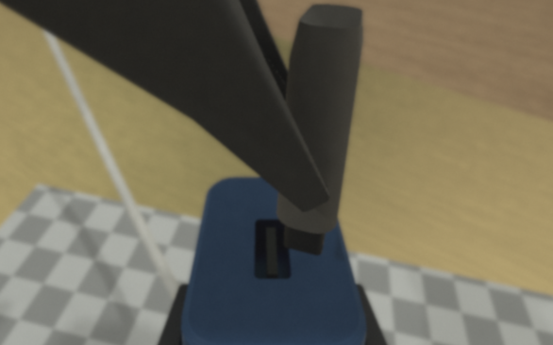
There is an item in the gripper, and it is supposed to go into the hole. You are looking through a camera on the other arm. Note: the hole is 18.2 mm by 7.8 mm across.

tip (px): (309, 221)
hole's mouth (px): (271, 246)
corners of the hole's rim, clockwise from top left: (254, 219), (286, 219), (291, 279), (254, 279)
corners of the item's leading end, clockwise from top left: (299, 192), (331, 199), (321, 257), (282, 247)
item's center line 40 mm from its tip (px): (330, 36)
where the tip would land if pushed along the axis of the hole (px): (307, 263)
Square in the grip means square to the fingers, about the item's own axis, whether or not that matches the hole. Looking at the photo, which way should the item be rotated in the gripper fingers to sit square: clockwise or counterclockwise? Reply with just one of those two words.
counterclockwise
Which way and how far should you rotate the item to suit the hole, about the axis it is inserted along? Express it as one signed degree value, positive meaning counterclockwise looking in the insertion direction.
+16°
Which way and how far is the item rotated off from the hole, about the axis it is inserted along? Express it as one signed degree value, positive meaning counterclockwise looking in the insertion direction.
-16°
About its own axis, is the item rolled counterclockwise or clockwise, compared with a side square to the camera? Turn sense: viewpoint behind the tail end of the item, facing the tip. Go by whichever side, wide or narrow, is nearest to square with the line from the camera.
clockwise
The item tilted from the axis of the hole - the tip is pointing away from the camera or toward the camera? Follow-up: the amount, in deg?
away, 1 degree
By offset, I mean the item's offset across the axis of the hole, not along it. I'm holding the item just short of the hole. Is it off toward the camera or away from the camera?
It's off toward the camera.
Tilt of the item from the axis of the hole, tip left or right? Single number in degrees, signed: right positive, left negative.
-3
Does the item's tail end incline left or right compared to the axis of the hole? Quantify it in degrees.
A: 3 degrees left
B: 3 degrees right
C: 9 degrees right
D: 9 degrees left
B
